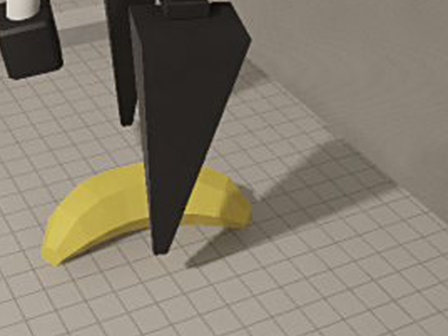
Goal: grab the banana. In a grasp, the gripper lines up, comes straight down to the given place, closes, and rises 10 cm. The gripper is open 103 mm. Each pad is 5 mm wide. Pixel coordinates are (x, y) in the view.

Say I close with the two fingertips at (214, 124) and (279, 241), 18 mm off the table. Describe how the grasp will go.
The fingers miss it, and close on air.
